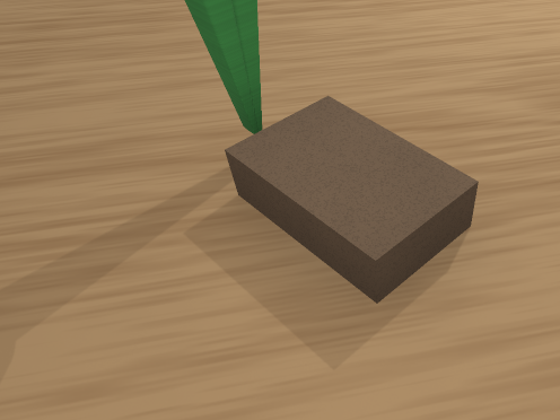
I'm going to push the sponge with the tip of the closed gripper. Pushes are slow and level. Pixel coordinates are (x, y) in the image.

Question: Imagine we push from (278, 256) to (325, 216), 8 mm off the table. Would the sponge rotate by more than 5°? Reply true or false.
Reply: false
